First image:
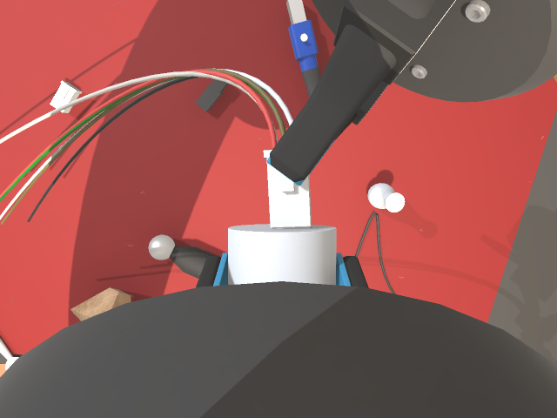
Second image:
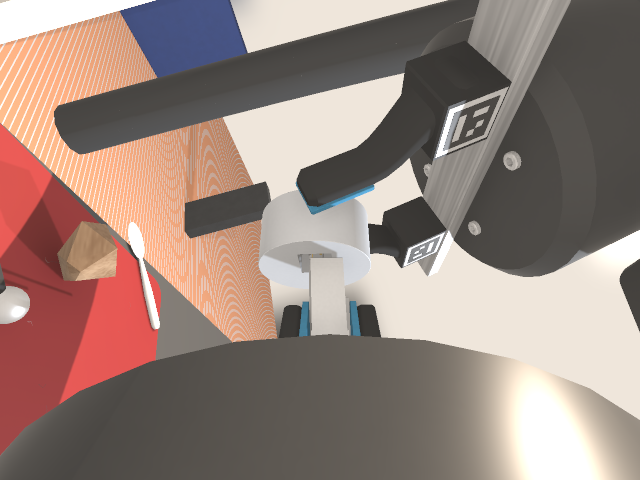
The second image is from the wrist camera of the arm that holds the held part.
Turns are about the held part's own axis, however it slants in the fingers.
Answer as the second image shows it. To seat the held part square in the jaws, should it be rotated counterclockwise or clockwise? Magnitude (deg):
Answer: Counterclockwise, 5.2°
